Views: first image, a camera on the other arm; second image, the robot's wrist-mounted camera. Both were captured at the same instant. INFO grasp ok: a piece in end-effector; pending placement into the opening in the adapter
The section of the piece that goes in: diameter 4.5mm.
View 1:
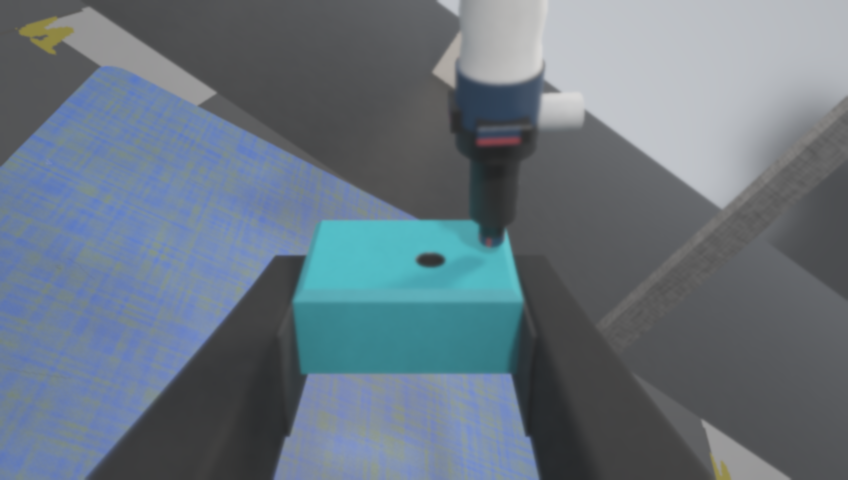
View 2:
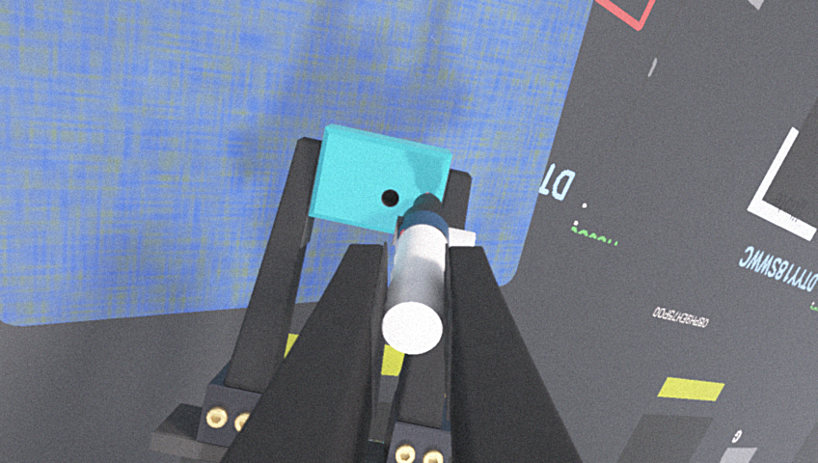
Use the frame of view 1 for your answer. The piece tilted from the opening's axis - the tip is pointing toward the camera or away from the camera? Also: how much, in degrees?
away, 11°
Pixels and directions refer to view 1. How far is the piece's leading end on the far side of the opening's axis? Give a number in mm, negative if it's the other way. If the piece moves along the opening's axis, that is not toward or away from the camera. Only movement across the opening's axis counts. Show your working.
Tip at x=491, y=239, opening at x=430, y=259
Gap along the axis ≈ 2.6 mm
Pushed straight in, it lands at x=490, y=252
Its miss has a component of 9.4 px away from the camera
Scale that way ≈ 3.09 px/mm
Offset = 9.4 / 3.09 = 3.0 mm
So: 3.0
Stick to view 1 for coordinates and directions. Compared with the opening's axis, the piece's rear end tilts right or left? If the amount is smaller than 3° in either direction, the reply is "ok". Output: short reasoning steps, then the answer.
Tip at x=491, y=239
30 mm back along its center line: x=499, y=75
If it were straight, that would be at x=502, y=60
The difference has a component of 4.1 px left
At about 7.09 px/mm, that's 4.1 / 7.09 = 0.6 mm
Its rear end leans asin(0.6 / 30) = 1° that way, so its tip points right
So: ok
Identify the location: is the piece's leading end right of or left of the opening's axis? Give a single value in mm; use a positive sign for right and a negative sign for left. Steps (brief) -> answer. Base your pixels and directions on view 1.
Tip at x=491, y=239, opening at x=430, y=259
Gap along the axis ≈ 2.6 mm
Pushed straight in, it lands at x=490, y=252
Its miss has a component of 59.8 px right
Scale that way ≈ 5.95 px/mm
Offset = 59.8 / 5.95 = 10.1 mm
So: 10.1
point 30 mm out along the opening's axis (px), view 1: x=431, y=82
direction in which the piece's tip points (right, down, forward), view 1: [0.03, 0.76, 0.64]
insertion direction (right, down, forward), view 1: [0.00, 0.87, 0.49]
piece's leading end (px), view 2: x=428, y=199
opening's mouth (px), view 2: x=390, y=198
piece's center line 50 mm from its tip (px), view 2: x=417, y=286
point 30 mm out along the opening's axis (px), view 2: x=386, y=220
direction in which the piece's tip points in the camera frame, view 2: [0.08, -0.38, 0.92]
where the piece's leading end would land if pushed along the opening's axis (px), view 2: x=428, y=198
